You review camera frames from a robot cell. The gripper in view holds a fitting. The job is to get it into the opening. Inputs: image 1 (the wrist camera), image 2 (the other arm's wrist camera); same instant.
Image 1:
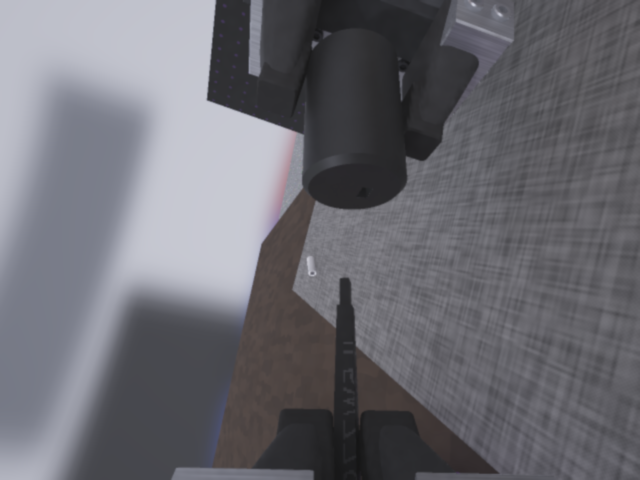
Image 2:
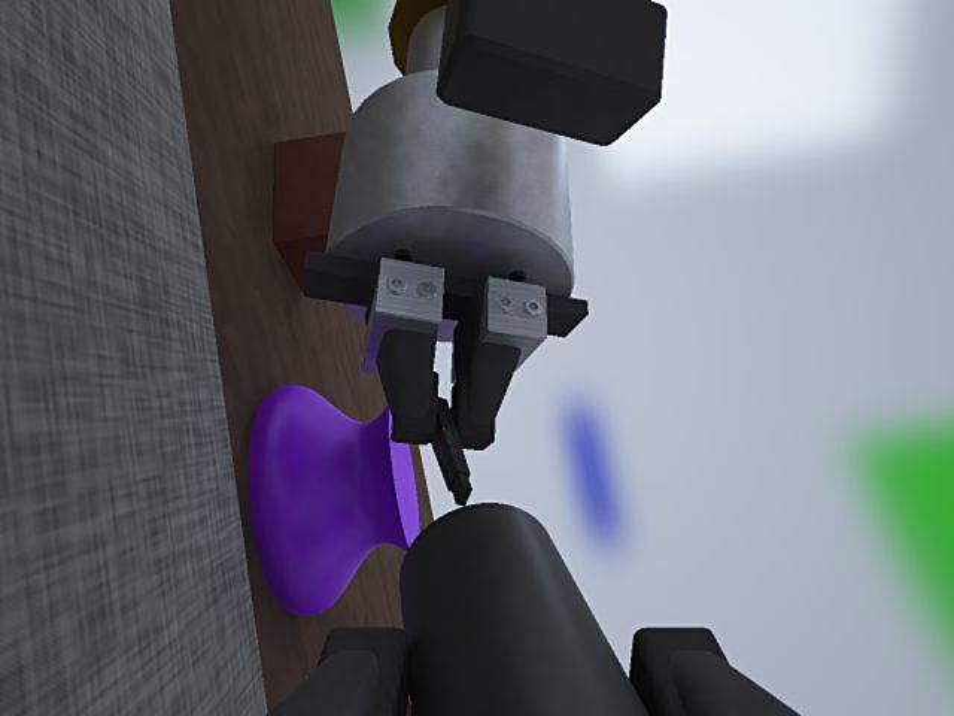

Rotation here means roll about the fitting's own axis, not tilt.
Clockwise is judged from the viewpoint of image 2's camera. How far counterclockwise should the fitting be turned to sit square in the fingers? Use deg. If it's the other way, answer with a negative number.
12

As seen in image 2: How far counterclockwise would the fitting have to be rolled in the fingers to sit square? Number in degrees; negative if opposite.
12

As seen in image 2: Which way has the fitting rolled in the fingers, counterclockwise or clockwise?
Clockwise
